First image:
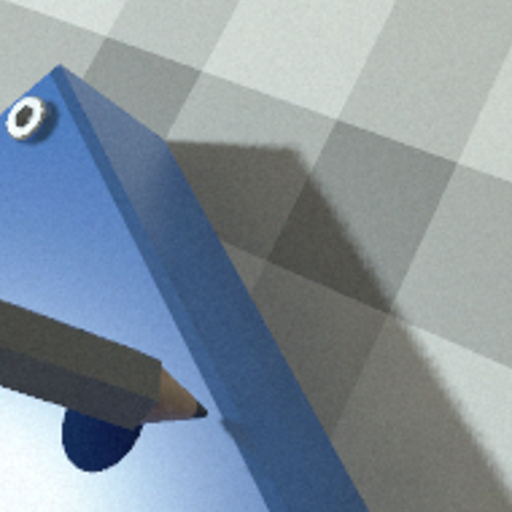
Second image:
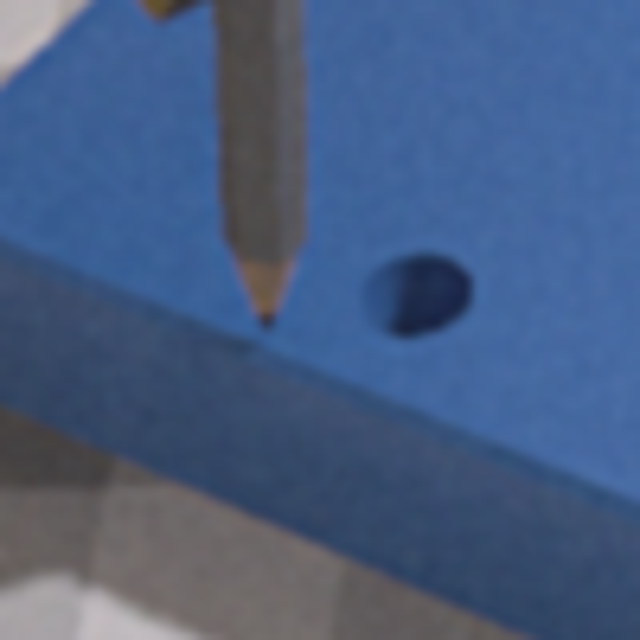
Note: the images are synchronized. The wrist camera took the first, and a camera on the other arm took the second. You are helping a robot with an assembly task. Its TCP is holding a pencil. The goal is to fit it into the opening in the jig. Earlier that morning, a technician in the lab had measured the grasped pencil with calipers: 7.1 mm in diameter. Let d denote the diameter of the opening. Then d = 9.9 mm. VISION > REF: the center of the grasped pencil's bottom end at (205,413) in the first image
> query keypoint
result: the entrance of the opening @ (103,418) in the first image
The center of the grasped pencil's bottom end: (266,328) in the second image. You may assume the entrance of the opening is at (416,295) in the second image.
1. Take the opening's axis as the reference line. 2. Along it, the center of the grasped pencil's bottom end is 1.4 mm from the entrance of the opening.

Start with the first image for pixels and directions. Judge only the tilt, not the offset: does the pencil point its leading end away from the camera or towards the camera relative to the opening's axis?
towards
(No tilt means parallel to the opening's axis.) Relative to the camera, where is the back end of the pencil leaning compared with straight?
Away from the camera
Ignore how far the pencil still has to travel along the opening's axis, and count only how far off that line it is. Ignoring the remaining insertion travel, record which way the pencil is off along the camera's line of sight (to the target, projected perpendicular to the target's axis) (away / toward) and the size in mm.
Toward, 12 mm
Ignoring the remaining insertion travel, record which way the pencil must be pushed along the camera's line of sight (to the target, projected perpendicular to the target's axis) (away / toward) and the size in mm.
Away, 12 mm
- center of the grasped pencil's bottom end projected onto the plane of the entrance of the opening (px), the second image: (270,340)
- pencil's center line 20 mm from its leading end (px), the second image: (261,135)
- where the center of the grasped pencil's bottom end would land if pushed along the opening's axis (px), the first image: (213,418)
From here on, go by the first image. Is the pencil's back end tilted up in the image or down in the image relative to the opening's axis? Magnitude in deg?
6 degrees down
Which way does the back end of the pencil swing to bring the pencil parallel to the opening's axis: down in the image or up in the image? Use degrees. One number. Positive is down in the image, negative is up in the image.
-6
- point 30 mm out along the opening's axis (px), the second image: (358,22)
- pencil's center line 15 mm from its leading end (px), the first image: (92,374)
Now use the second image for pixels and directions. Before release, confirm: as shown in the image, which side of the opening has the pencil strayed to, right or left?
Left
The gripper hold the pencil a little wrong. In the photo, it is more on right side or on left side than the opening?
Left side
